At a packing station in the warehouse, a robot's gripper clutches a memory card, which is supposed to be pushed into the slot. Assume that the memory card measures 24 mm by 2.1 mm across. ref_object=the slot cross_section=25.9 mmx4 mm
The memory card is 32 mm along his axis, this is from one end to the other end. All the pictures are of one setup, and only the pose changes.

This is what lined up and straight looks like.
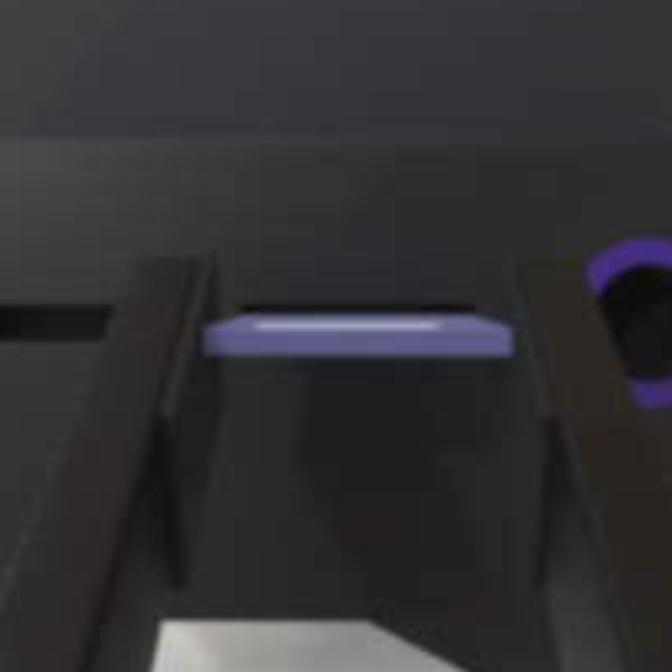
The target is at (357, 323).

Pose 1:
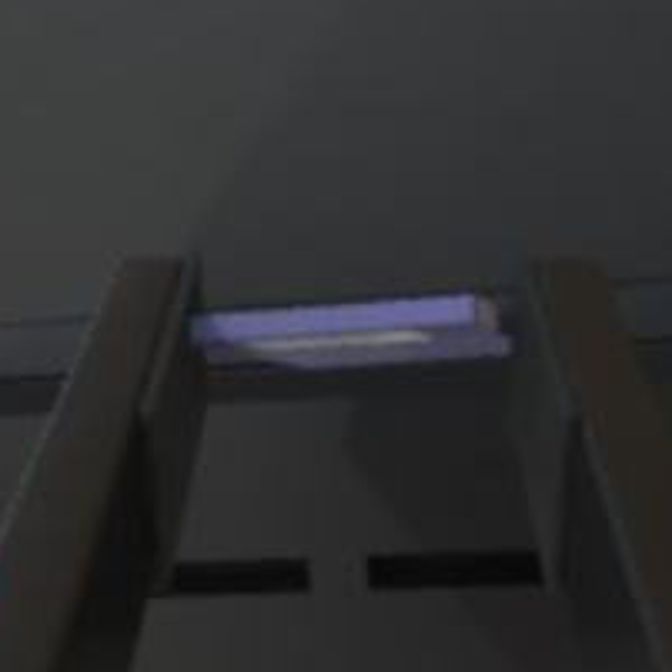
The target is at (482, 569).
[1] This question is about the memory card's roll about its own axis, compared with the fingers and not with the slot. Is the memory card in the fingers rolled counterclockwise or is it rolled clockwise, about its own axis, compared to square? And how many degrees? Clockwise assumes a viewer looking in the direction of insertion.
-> Counterclockwise, 2.7 degrees

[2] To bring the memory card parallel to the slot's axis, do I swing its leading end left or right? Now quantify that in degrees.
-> Left, 8.3 degrees

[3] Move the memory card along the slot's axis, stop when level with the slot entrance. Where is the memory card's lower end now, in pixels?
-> (431, 342)

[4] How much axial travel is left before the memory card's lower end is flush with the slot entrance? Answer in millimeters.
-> Unclear from nearly end-on: roughly 2 to 18 mm. A look from the side would help.

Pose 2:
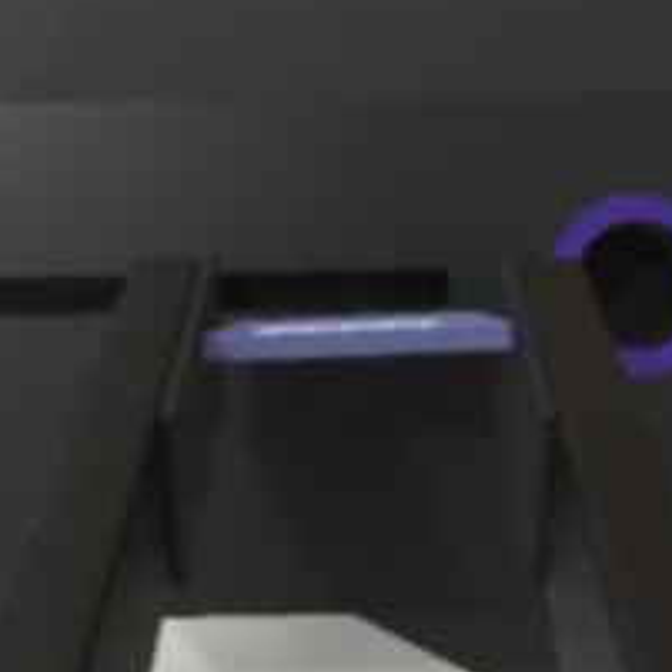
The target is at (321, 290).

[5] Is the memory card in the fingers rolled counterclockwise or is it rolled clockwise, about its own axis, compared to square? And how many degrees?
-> Counterclockwise, 2.5 degrees

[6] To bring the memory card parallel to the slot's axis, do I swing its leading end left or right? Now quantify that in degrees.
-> 0.0 degrees

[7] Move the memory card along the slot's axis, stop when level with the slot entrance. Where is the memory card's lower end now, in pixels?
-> (357, 326)

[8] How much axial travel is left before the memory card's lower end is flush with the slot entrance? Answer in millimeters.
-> Unclear from nearly end-on: roughly 0 to 4 mm. A look from the side would help.

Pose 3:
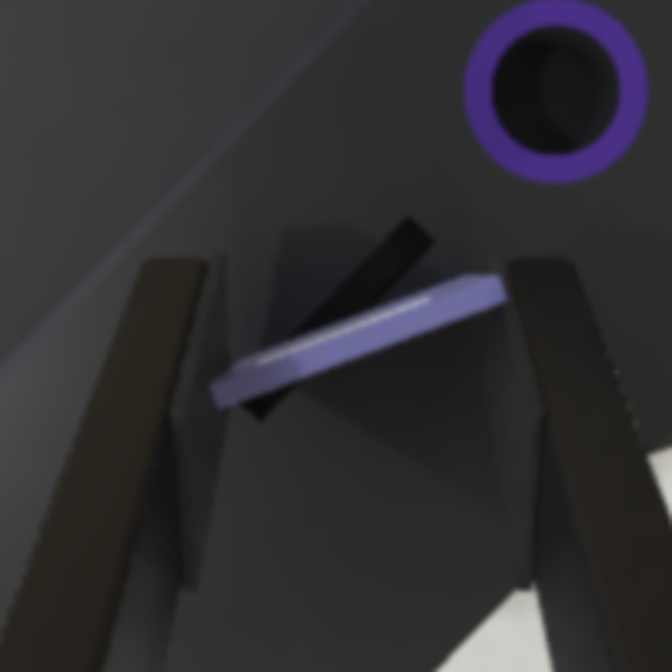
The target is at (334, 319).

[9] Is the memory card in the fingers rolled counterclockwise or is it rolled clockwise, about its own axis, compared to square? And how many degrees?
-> Counterclockwise, 20.5 degrees

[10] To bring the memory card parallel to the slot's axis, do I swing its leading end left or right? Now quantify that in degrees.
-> Left, 1.1 degrees

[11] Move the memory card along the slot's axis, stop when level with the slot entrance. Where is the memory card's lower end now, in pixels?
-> (357, 326)

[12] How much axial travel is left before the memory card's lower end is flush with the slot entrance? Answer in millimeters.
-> Unclear from nearly end-on: roughly 0 to 4 mm. A look from the side would help.

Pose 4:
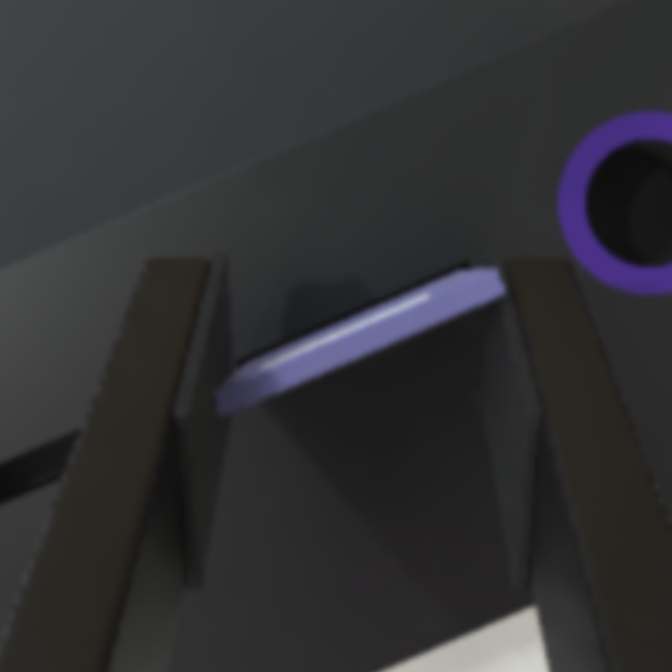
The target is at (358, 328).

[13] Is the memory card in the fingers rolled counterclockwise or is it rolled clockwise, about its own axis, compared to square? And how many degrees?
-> Counterclockwise, 23.4 degrees

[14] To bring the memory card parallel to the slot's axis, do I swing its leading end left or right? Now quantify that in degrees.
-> Right, 0.1 degrees

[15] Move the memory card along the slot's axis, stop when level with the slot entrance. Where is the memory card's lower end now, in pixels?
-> (357, 326)

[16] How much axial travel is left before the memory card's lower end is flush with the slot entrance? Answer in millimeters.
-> Unclear from nearly end-on: roughly 0 to 4 mm. A look from the side would help.

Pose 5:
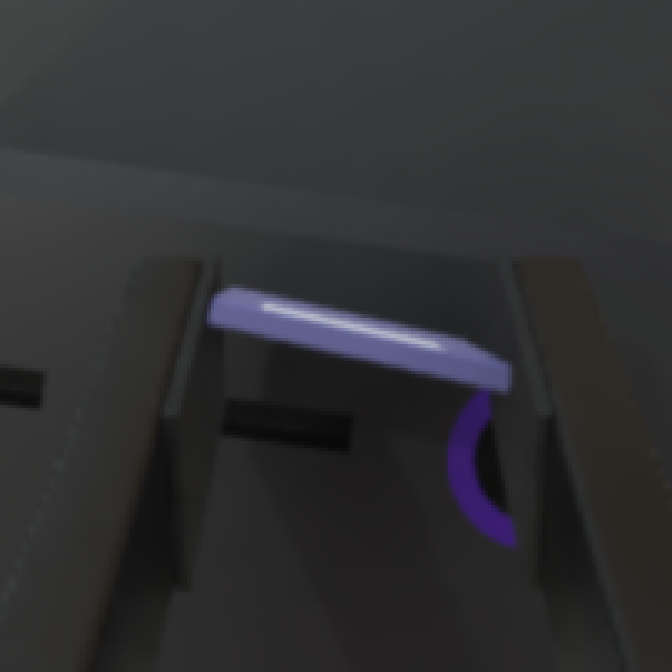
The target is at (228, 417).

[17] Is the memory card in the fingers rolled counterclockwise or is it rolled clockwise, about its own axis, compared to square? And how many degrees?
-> Clockwise, 13.2 degrees

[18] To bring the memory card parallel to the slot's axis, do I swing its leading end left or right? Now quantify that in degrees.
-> Right, 2.8 degrees

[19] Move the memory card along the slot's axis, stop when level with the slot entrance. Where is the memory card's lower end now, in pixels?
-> (346, 322)

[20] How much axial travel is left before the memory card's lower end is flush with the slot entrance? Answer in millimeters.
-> Unclear from nearly end-on: roughly 0 to 7 mm. A look from the side would help.

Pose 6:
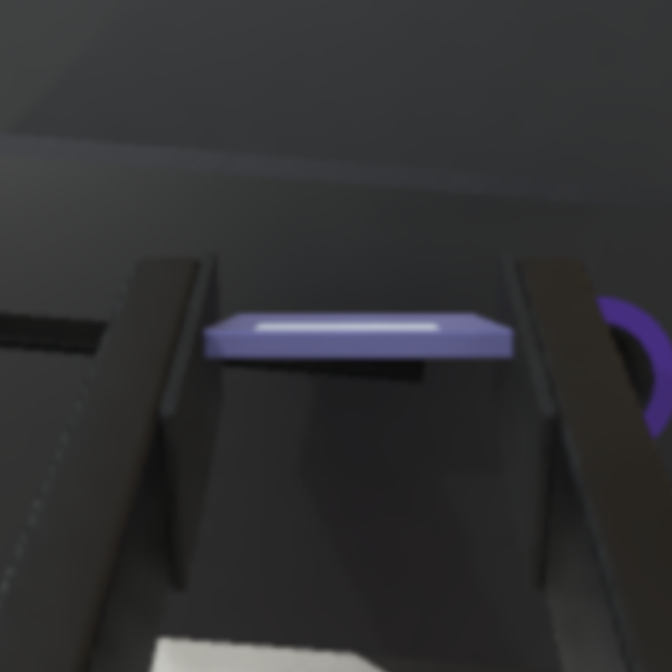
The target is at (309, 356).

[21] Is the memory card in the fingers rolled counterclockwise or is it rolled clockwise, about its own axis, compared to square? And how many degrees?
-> 0.0 degrees

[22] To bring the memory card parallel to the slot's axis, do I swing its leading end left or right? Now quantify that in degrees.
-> Right, 0.3 degrees

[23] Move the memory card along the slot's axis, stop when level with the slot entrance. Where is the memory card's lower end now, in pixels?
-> (356, 320)

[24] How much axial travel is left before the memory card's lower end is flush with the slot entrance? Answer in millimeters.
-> Unclear from nearly end-on: roughly 3 to 18 mm. A look from the side would help.

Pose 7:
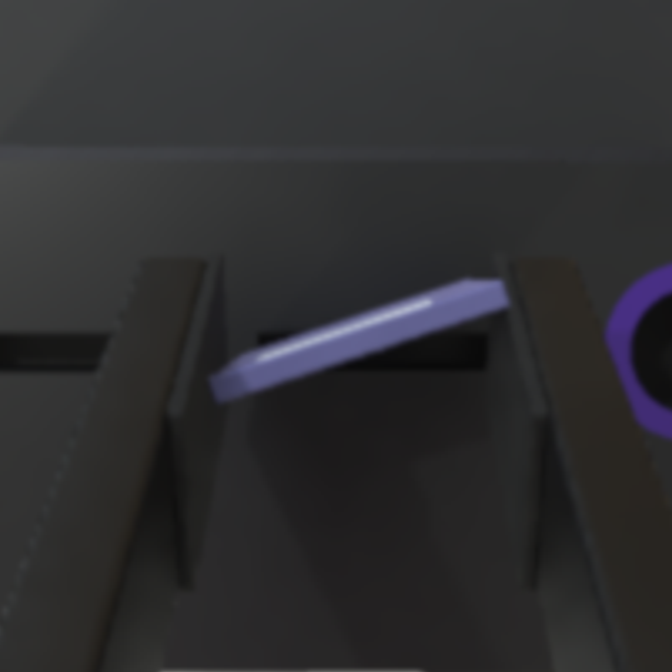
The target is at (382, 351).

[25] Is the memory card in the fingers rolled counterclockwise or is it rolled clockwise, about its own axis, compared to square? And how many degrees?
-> Counterclockwise, 18.5 degrees

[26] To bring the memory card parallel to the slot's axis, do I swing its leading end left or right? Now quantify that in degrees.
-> Left, 1.5 degrees

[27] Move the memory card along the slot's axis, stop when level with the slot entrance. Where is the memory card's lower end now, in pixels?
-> (357, 326)

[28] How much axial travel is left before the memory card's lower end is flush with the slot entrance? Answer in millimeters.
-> Unclear from nearly end-on: roughly 0 to 6 mm. A look from the side would help.
